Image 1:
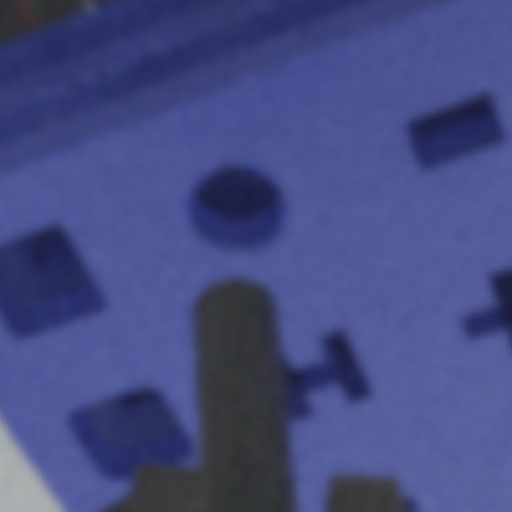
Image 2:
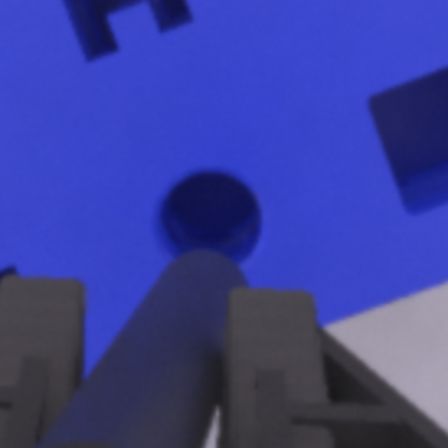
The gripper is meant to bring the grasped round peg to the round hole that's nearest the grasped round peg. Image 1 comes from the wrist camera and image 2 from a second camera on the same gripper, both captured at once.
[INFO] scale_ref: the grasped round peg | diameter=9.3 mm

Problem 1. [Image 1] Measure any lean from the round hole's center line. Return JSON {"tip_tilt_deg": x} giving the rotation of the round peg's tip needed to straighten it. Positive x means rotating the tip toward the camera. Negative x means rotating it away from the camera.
{"tip_tilt_deg": -4}
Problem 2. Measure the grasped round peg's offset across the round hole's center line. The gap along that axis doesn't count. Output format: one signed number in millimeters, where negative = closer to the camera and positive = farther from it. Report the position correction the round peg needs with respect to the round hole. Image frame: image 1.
2.5
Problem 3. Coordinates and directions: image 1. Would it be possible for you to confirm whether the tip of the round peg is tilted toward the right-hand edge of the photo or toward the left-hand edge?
It is tilted toward the left-hand edge.
